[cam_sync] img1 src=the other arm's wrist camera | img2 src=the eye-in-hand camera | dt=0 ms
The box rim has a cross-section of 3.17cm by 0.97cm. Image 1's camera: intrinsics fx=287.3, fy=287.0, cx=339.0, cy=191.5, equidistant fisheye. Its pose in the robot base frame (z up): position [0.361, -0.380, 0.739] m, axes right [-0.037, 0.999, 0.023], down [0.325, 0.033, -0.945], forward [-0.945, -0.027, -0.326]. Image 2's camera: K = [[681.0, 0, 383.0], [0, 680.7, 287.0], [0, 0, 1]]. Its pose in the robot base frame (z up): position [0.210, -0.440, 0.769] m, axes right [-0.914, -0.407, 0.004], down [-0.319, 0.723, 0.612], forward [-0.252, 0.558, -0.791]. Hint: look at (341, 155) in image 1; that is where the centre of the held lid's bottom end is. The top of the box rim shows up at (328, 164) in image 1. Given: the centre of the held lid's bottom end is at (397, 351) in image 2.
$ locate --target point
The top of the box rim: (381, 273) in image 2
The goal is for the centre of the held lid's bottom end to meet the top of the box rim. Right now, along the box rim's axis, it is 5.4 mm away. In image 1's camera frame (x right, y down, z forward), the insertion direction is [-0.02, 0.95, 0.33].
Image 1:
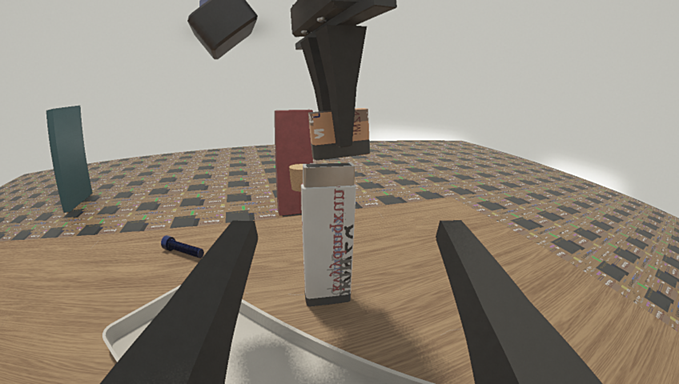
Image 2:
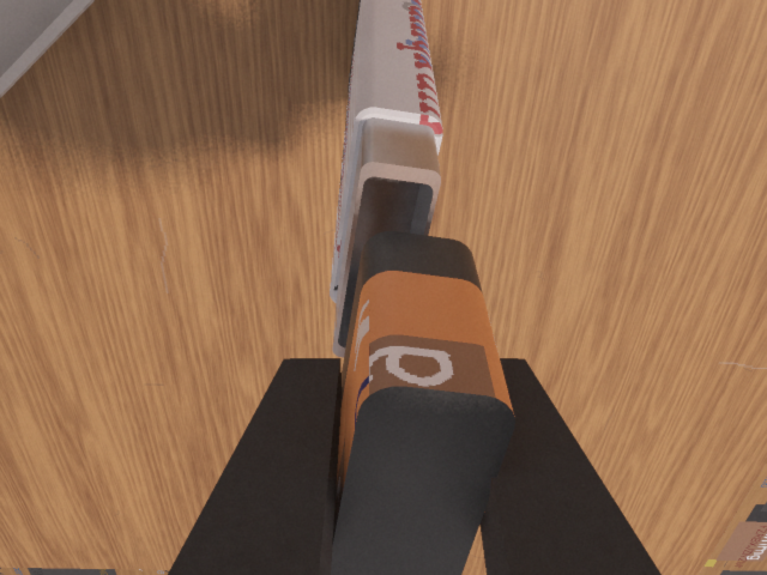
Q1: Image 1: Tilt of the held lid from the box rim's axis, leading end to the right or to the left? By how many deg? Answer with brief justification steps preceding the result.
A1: Leading end at (341, 155)
10 mm back along its center line: (340, 139)
If it were straight, that would be at (341, 139)
The difference has a component of 1.5 px to the left
At about 1.61 px/mm, that's 1.5 / 1.61 = 0.9 mm
Its tail end leans asin(0.9 / 10) = 5° that way, so its leading end points to the right
Answer: Right, 5°
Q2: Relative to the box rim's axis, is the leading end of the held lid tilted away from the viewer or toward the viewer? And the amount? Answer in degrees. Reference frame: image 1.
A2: Away, 1°
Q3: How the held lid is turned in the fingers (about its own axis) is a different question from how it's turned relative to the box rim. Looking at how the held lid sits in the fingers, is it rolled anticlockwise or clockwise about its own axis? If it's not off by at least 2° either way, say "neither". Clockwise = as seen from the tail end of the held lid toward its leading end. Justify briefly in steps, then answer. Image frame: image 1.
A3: Across its leading end, its midline runs from (313, 158) to (368, 151)
Square in the fingers, that would run from (314, 159) to (366, 151)
So it's rolled about 9° clockwise
Answer: Clockwise
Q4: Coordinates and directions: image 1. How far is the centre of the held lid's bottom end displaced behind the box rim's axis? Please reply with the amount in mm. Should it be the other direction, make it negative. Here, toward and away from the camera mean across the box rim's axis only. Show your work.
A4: Image 1: leading end at (341, 155), box rim at (328, 164)
Image 2: leading end at (397, 351), box rim at (381, 273)
Let g be the gap along the axis, d the offset away from image 1's camera, and s the offset to the right in image 1
s ≈ 7.7 mm
In image 1 it looks 6.4 mm out along the axis: 0.97 g + 0.24 d - 0.01 s = 6.4
In image 2 it looks 2.1 mm across the axis (right is positive): 0.93 d - 0.36 s = 2.1
Solving: g = 5.4 mm, d = 5.2 mm
Answer: 5.2
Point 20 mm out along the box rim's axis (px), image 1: (329, 132)
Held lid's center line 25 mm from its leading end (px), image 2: (405, 502)
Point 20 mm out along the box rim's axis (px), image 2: (382, 383)
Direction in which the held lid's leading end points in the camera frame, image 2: [-0.02, -0.54, 0.84]
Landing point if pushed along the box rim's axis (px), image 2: (396, 325)
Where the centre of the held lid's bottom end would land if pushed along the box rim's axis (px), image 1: (341, 163)
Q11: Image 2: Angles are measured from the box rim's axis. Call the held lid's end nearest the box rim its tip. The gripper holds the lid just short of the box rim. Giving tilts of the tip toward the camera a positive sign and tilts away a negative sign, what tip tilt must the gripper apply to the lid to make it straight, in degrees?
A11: +5°
